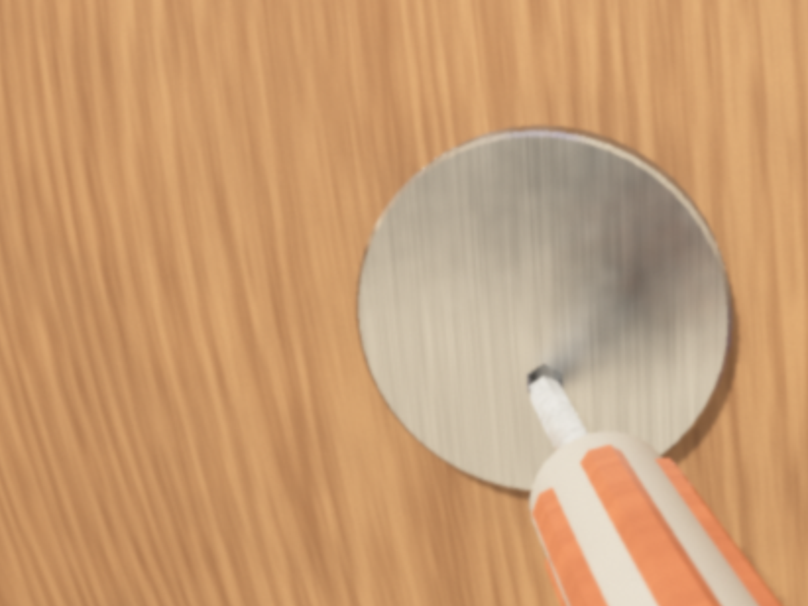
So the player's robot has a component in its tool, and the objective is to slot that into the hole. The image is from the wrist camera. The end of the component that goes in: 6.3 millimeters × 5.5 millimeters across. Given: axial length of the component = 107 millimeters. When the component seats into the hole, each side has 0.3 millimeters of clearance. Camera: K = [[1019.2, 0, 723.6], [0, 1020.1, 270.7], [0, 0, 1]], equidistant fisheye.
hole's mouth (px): (545, 383)
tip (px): (544, 390)
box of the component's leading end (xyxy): [529, 375, 558, 404]
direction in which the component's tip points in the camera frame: [-0.35, -0.26, 0.90]
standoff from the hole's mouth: 2.9 mm
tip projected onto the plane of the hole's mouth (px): (545, 384)
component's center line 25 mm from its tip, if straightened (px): (528, 447)
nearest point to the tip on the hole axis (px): (543, 389)
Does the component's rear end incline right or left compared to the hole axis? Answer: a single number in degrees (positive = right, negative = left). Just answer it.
17
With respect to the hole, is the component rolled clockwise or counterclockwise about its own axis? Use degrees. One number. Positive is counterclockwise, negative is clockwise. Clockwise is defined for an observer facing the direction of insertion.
0
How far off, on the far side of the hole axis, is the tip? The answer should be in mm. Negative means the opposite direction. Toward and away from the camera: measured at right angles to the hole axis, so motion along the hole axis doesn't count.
0.2
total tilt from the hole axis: 17°
